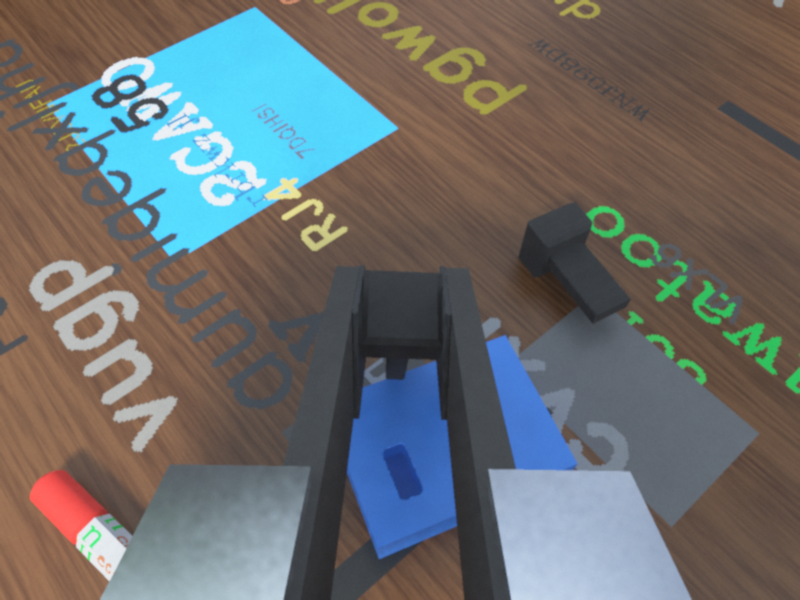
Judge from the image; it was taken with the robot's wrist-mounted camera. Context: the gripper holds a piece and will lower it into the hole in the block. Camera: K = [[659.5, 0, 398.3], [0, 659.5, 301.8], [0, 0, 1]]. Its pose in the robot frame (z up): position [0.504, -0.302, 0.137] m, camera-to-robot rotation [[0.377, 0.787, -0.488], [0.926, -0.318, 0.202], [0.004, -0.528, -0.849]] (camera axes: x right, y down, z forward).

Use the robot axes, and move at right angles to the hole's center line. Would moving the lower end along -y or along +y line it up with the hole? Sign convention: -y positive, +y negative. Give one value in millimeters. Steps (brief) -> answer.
Move right ≈ 1.6 mm, along [0.39, 0.92, 0.00]
Move farther from the camera ≈ -23.5 mm, along [-0.92, 0.39, 0.00]
y: 1.6 × 0.92 + -23.5 × 0.39 = -7.7 mm
=> 7.7

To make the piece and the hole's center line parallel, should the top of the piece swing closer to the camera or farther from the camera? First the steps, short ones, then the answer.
If it were straight, the piece would be seen about 27° from end-on
It's seen about 19° from end-on
Its top leans 27 - 19 = 8° closer to the camera, so its lower end points farther from the camera
=> farther

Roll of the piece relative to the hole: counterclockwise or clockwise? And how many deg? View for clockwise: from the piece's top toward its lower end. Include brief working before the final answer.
Across its lower end, its midline runs from [385, 356] to [405, 357]
Matched to the hole, that would run from [386, 360] to [404, 353]
So it's rolled about 23° clockwise
=> 23° clockwise

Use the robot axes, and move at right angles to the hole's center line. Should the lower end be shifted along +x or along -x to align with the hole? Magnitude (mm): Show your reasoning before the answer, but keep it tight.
Move right ≈ 1.6 mm, along [0.39, 0.92, 0.00]
Move farther from the camera ≈ -23.5 mm, along [-0.92, 0.39, 0.00]
x: 1.6 × 0.39 + -23.5 × -0.92 = 22.2 mm
=> 22.2 mm +x

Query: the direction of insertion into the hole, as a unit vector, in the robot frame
[0.00, 0.00, -1.00]

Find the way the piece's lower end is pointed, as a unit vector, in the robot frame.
[-0.15, 0.01, -0.99]

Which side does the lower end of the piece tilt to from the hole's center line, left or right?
left

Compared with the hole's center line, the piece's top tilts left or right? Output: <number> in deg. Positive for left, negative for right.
-3

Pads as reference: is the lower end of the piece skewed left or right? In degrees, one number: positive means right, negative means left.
-3

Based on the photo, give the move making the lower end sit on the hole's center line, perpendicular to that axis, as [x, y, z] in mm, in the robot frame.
[22.3, -7.6, 0.0]

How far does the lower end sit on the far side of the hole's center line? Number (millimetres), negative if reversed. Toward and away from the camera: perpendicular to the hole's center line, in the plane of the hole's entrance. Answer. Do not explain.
23.5

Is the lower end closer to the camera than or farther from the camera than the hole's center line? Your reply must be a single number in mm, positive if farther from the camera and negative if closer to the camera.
23.5

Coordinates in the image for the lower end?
[395, 356]

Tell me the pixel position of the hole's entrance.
[402, 470]

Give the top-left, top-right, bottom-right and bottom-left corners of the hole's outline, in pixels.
[381, 450], [403, 442], [424, 491], [401, 500]

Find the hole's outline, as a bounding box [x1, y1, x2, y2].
[381, 442, 424, 500]

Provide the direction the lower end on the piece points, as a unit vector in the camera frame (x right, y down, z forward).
[-0.05, 0.40, 0.92]

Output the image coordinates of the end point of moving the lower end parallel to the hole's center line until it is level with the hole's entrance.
[395, 362]
